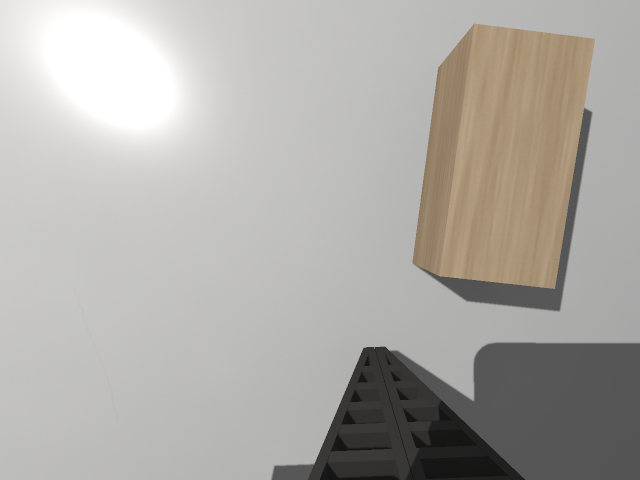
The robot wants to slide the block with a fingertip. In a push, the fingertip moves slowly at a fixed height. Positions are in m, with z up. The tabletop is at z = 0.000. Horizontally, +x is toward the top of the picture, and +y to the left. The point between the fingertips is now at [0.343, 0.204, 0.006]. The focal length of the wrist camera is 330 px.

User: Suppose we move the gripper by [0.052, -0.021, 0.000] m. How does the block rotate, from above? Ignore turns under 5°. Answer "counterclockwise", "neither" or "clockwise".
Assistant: clockwise
